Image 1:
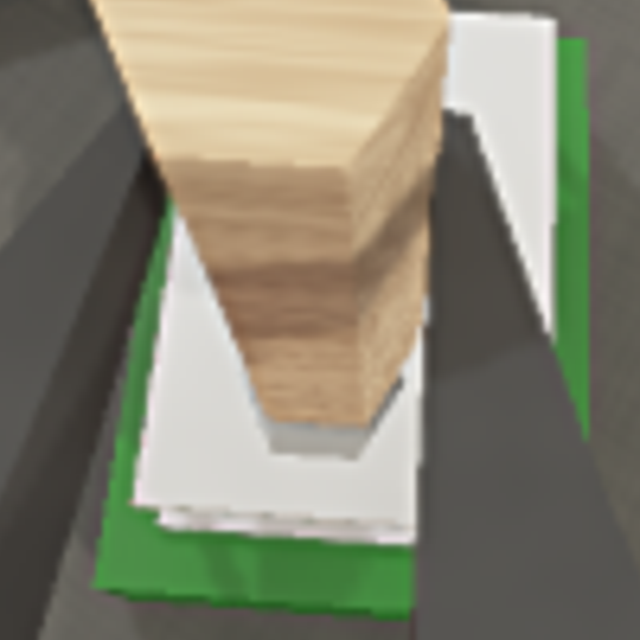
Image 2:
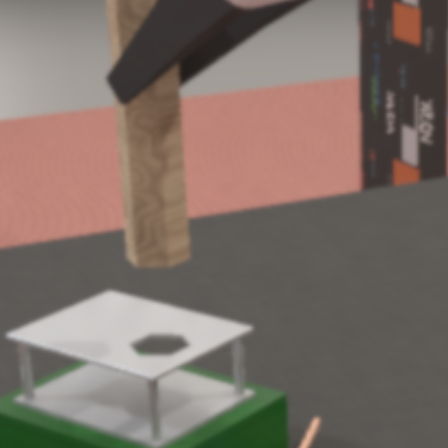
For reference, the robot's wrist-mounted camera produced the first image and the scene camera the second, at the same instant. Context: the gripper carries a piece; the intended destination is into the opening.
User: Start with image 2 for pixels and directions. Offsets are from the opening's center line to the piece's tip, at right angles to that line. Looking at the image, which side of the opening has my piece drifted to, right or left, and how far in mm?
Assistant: Right, 2.1 mm
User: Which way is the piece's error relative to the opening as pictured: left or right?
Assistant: Right
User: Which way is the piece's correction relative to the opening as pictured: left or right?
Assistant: Left
